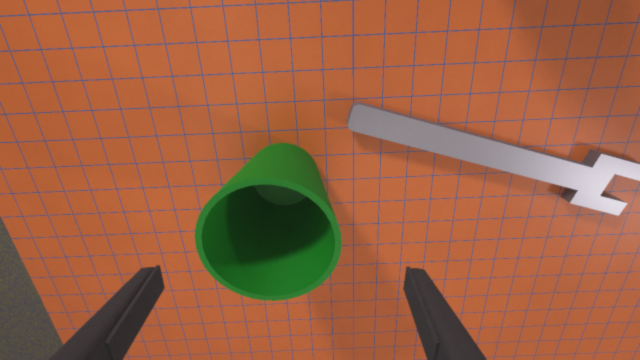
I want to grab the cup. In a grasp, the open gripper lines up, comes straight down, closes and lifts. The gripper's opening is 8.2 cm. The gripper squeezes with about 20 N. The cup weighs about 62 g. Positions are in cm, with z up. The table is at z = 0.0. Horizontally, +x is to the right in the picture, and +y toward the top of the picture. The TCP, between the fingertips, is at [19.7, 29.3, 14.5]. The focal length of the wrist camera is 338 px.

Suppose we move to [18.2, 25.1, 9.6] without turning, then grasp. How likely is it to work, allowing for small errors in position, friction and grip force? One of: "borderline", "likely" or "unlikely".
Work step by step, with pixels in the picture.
Open fingertips: [188, 278] and [345, 278]
Their height above the table: 9.6 cm
Way in: clear.
Between the pads: nothing. They close 0.6 cm short of it.
Answer: unlikely
